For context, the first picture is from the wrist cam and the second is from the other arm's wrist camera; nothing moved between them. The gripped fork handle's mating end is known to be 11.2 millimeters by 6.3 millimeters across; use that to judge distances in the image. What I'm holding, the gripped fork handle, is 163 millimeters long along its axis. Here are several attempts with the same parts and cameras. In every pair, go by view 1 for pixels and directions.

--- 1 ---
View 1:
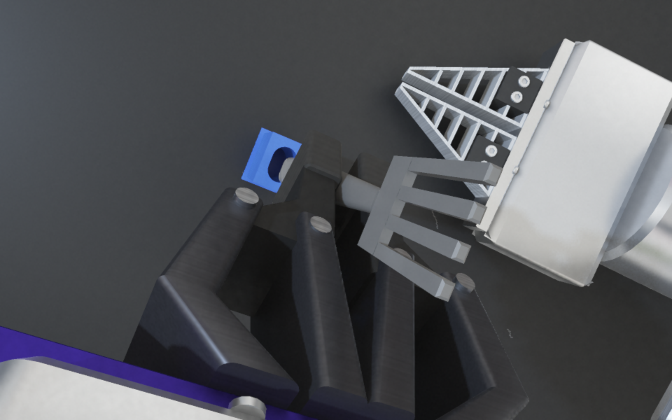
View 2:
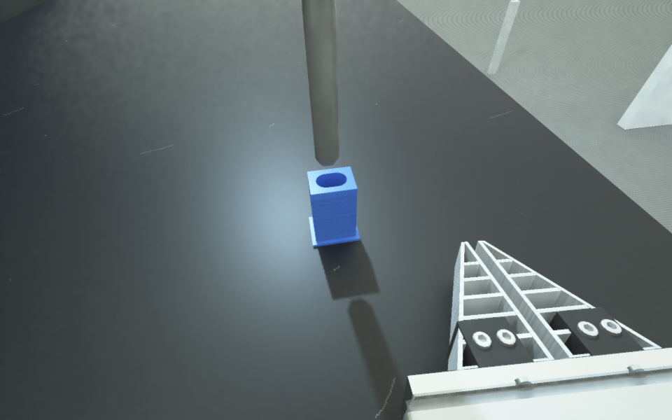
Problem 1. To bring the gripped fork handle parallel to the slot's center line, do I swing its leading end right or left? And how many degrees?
0.0 degrees
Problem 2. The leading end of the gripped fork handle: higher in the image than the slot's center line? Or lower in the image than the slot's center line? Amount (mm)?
lower, 2 mm
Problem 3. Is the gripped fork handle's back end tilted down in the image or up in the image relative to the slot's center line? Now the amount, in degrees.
0.0 degrees
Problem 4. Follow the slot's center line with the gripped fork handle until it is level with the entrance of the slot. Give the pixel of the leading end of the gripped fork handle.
(283, 169)

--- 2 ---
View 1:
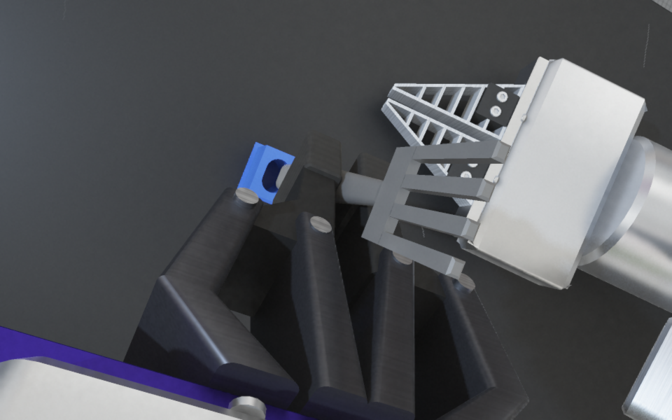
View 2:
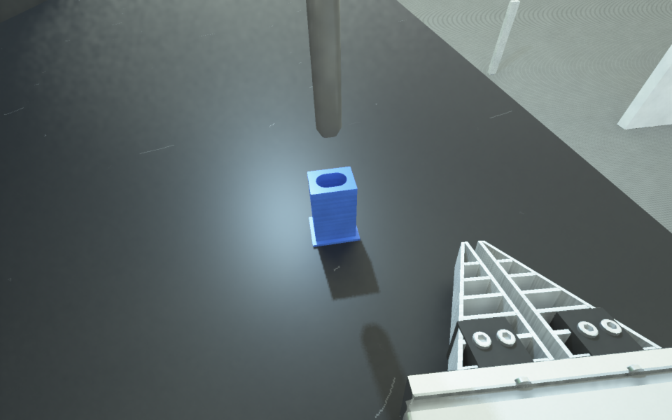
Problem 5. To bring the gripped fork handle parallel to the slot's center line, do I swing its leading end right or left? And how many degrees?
0.0 degrees
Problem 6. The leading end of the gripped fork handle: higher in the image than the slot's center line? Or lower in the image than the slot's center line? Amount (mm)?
0 mm
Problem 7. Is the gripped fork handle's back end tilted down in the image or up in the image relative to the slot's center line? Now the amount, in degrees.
0.0 degrees
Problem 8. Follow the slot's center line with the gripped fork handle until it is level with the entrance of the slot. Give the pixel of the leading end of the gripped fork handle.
(275, 176)

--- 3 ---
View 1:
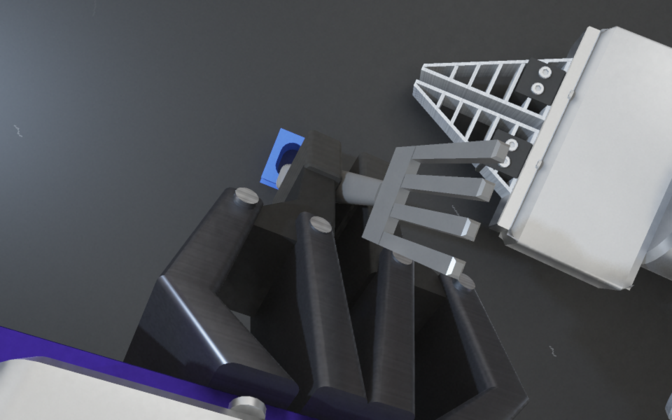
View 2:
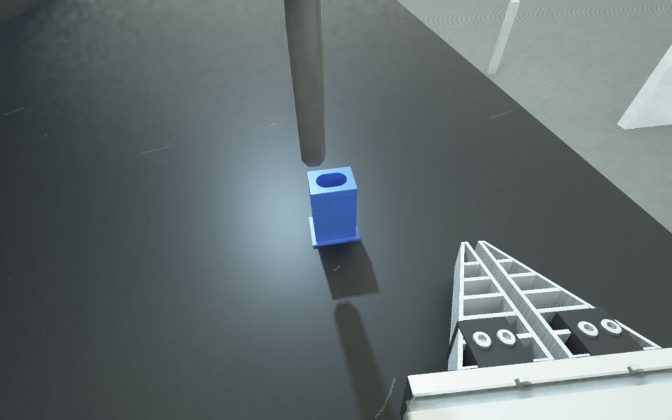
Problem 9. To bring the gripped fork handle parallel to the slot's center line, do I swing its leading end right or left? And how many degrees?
right, 9.6 degrees
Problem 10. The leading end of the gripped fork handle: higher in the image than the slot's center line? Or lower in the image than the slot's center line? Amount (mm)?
lower, 8 mm
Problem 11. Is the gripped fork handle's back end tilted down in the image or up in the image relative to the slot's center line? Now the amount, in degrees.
down, 3.5 degrees
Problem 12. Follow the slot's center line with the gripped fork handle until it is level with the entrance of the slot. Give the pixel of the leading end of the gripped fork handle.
(284, 178)

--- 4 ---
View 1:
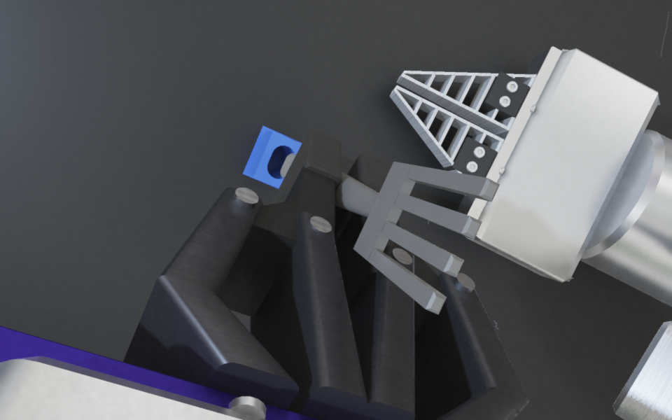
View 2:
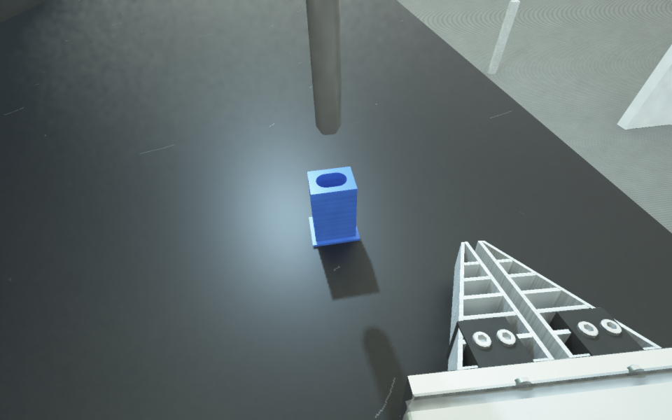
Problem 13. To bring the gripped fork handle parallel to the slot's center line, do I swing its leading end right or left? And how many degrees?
0.0 degrees
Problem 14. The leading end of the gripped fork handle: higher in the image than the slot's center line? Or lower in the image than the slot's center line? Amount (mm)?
0 mm
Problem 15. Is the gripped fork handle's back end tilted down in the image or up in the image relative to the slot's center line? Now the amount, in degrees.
0.0 degrees
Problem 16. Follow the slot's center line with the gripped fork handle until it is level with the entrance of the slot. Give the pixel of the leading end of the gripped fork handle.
(281, 162)

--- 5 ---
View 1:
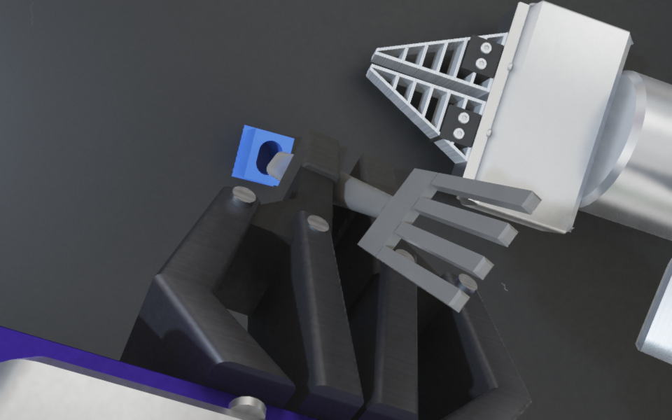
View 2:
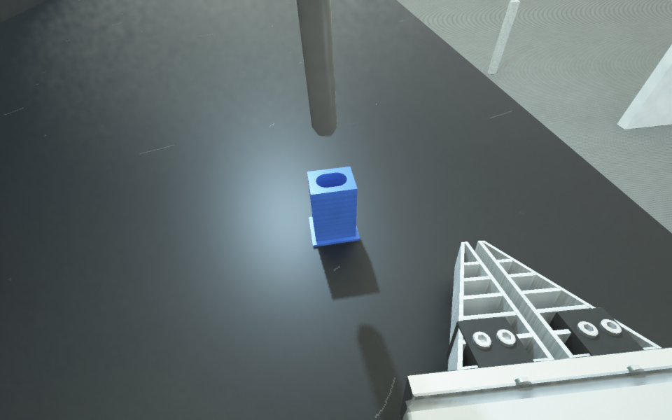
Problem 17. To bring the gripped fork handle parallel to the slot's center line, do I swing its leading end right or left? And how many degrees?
right, 1.1 degrees
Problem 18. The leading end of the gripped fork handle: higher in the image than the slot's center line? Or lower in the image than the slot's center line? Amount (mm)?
lower, 2 mm
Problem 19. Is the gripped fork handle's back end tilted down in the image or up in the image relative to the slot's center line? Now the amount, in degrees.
down, 2.0 degrees
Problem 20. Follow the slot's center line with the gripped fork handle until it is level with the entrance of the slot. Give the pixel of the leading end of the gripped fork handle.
(267, 161)
